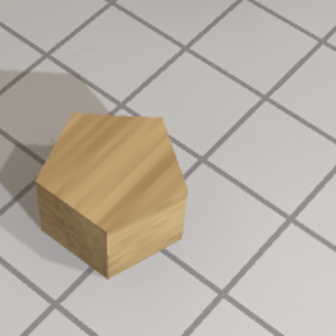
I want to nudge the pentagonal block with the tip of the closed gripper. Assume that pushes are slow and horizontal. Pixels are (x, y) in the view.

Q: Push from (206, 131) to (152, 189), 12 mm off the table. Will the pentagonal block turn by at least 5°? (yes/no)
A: yes
